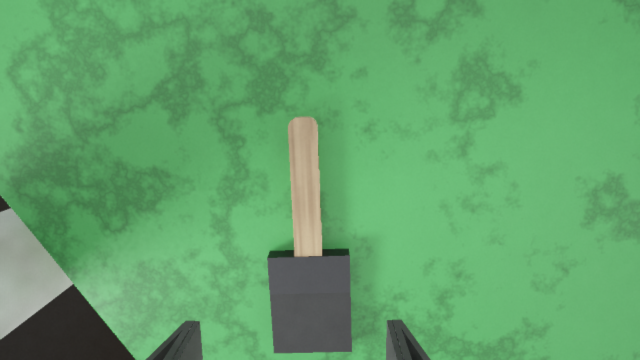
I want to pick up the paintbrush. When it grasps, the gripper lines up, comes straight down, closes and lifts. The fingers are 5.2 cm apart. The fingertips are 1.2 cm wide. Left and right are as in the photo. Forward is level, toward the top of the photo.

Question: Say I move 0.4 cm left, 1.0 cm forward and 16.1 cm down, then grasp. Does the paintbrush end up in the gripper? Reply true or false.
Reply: true

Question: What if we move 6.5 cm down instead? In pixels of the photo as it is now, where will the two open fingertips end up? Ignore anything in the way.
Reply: [245, 253] and [365, 252]

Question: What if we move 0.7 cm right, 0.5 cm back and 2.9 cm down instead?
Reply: [247, 305] and [395, 304]

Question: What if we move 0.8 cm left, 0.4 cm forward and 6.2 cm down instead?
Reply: [225, 248] and [348, 247]

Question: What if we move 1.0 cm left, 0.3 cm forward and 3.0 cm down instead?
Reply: [198, 282] and [346, 281]

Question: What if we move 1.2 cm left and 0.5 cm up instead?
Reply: [154, 349] and [345, 348]
